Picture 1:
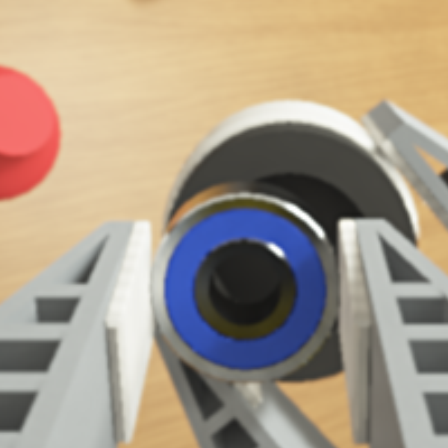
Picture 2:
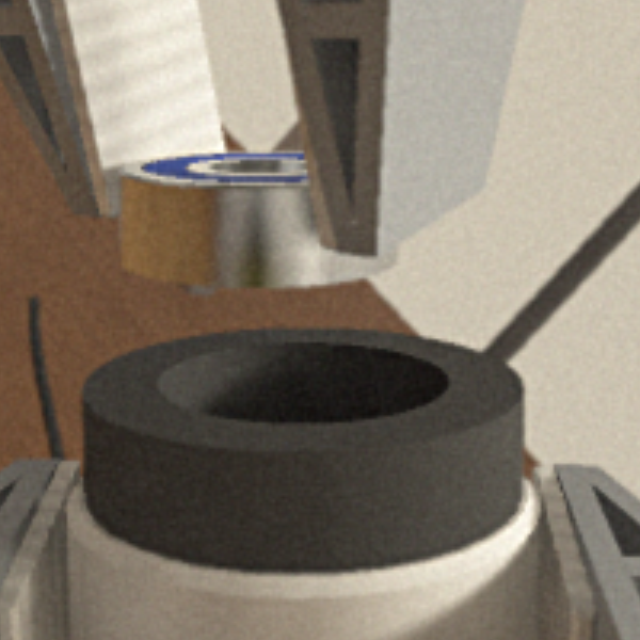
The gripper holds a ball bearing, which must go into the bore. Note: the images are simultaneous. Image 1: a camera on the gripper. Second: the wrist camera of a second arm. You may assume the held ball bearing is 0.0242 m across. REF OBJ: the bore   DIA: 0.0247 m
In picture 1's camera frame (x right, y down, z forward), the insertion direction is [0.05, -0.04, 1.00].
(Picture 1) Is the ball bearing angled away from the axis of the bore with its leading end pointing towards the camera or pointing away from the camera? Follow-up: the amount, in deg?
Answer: 0°

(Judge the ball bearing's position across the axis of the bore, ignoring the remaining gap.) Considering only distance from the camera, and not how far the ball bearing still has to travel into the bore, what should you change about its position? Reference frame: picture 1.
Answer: Move it farther from the camera

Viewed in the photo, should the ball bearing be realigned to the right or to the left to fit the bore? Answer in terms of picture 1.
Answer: Right

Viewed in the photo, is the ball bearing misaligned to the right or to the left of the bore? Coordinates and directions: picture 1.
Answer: Left
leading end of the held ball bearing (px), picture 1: [246, 270]
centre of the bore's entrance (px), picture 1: [289, 257]
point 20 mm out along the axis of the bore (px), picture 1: [292, 304]
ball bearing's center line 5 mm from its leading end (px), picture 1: [245, 282]
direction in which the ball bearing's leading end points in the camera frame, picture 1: [0.04, -0.04, 1.00]
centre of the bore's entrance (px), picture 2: [304, 378]
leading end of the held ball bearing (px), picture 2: [260, 257]
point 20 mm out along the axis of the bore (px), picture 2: [303, 144]
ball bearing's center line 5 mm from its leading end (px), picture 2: [260, 201]
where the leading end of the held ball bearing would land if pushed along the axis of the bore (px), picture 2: [261, 364]
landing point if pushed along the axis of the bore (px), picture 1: [248, 249]
